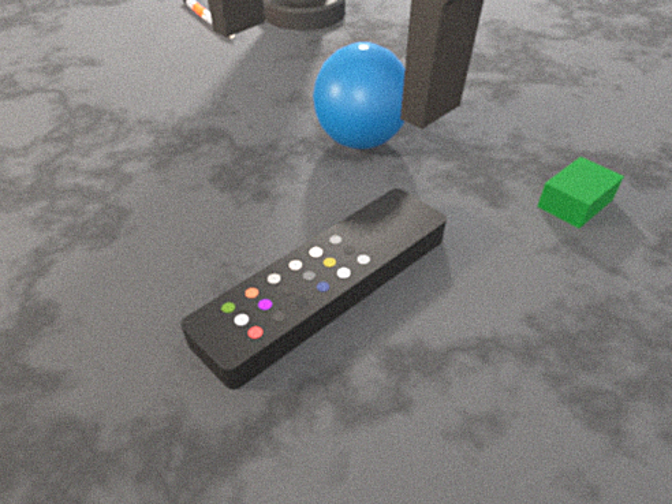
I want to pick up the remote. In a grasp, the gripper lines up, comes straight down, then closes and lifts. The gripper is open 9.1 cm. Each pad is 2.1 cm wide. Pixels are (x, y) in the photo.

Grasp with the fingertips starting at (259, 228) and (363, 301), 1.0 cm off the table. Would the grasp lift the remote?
Yes.
